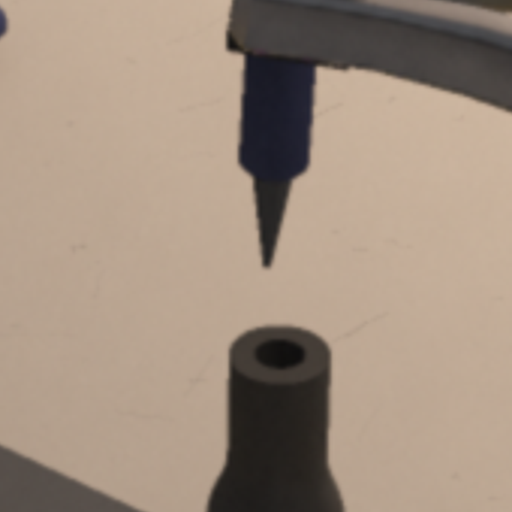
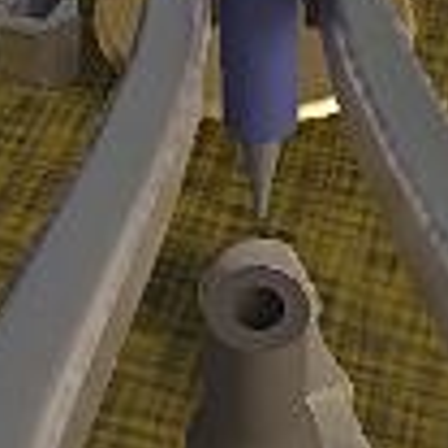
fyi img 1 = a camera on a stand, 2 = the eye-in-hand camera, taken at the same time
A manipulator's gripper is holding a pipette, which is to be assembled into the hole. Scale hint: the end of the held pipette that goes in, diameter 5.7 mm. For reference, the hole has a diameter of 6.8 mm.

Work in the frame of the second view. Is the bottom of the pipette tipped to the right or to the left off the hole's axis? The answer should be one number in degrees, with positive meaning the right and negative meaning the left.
1
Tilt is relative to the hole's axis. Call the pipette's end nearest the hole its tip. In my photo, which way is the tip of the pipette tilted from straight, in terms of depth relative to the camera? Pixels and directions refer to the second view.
Away from the camera
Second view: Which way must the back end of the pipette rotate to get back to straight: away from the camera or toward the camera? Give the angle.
Away from the camera, 2°
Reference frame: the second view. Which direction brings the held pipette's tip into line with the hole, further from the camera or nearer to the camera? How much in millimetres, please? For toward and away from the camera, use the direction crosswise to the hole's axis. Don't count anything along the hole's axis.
Nearer, 2.0 mm
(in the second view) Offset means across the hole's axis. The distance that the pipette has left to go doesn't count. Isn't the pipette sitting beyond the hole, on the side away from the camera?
Yes
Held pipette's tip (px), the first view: (266, 266)
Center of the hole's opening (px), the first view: (280, 354)
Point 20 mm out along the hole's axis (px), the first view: (283, 222)
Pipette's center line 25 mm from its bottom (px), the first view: (277, 100)
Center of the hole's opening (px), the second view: (257, 307)
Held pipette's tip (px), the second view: (260, 215)
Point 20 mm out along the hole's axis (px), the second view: (261, 185)
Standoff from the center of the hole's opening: 13.3 mm
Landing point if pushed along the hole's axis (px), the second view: (257, 294)
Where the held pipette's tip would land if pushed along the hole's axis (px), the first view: (264, 352)
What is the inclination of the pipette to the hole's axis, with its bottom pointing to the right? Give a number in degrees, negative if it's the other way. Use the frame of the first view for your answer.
-2
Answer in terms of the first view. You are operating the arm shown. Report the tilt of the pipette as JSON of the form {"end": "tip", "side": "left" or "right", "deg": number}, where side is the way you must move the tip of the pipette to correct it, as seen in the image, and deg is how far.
{"end": "tip", "side": "right", "deg": 2}
